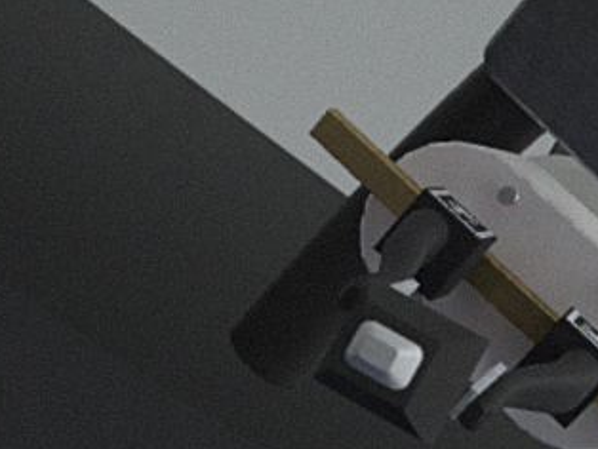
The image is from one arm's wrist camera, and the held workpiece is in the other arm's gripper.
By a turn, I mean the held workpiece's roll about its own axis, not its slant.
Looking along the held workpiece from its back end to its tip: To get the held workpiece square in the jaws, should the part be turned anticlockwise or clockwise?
anticlockwise

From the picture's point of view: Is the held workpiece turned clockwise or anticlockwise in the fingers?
anticlockwise

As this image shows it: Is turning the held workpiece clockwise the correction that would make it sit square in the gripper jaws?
yes

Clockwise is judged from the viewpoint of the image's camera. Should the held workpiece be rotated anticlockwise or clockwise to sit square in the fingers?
clockwise
